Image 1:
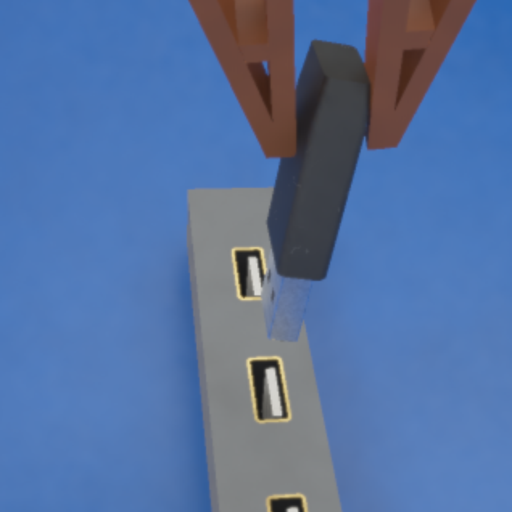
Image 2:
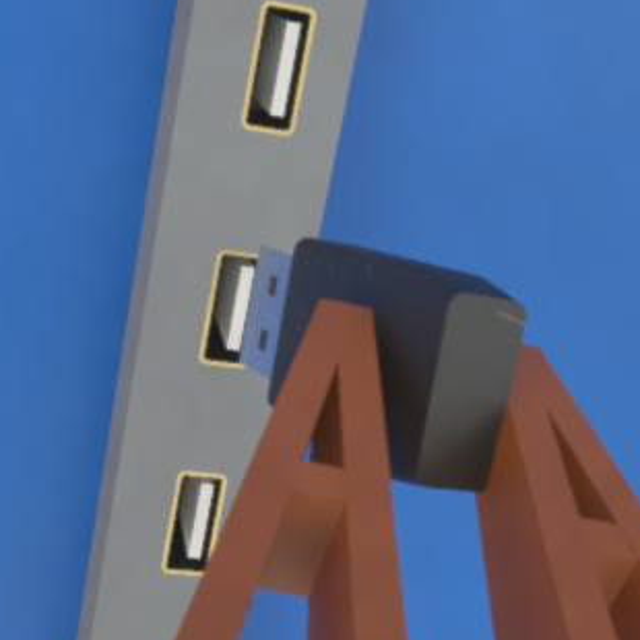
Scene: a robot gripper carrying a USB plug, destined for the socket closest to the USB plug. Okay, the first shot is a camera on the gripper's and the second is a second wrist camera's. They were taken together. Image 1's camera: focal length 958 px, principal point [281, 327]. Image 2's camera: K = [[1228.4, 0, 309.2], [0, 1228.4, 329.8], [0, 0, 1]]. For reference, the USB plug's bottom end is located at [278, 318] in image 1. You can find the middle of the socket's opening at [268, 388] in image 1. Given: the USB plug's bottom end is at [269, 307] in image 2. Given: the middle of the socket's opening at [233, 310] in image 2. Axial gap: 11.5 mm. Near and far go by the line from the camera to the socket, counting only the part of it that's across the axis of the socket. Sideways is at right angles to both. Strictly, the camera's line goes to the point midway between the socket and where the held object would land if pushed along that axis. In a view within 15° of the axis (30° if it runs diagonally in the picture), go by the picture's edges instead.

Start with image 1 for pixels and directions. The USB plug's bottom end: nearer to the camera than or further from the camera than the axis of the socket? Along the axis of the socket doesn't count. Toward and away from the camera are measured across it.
Further
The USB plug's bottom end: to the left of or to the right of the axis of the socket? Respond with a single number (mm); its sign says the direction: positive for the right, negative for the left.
0
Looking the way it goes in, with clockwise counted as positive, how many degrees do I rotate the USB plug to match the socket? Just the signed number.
-3
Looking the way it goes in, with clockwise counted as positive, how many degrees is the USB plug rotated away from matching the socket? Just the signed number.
+3
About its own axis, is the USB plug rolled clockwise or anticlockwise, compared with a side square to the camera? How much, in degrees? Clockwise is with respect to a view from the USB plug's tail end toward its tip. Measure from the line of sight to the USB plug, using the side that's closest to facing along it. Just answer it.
Anticlockwise, 14 degrees
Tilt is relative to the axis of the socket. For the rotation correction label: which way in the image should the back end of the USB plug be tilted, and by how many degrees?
Left, 6°
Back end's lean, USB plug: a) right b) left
a
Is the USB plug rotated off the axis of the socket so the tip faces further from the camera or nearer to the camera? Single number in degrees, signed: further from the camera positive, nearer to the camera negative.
-13
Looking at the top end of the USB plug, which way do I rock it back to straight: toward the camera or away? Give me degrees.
Toward the camera, 13°
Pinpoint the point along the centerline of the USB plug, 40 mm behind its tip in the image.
[339, 67]
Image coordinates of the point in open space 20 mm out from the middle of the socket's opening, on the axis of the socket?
[277, 300]
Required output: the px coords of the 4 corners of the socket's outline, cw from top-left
[249, 360], [278, 358], [288, 418], [257, 420]
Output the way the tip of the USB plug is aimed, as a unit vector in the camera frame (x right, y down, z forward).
[-0.20, 0.80, 0.56]
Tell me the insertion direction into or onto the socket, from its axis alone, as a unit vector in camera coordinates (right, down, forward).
[-0.08, 0.68, 0.73]
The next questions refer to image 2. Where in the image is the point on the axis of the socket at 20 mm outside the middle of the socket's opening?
[263, 377]
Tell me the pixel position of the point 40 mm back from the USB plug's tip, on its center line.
[465, 391]
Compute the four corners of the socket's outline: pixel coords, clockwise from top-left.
[221, 253], [265, 259], [245, 364], [202, 359]
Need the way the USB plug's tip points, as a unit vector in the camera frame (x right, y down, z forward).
[-0.37, -0.17, 0.91]
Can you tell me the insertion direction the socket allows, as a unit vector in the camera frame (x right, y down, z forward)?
[-0.20, -0.33, 0.92]
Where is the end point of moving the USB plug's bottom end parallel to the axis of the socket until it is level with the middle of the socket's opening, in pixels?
[251, 273]
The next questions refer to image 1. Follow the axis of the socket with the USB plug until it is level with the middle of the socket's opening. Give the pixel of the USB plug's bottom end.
[272, 367]
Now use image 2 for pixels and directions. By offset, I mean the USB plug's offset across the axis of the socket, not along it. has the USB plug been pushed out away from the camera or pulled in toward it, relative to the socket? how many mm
pulled in toward the camera, 3 mm
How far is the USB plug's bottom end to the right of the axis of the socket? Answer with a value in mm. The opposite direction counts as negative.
+3
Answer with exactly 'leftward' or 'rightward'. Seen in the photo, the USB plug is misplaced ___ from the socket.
rightward
